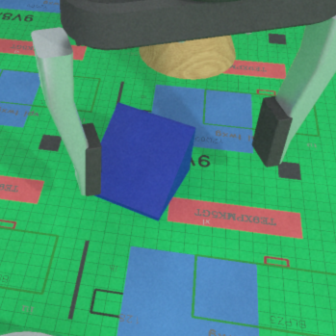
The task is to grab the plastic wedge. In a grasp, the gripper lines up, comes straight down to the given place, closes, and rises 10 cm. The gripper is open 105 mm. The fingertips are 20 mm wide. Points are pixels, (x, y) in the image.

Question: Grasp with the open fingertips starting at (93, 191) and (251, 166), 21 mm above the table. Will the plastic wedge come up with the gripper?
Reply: No
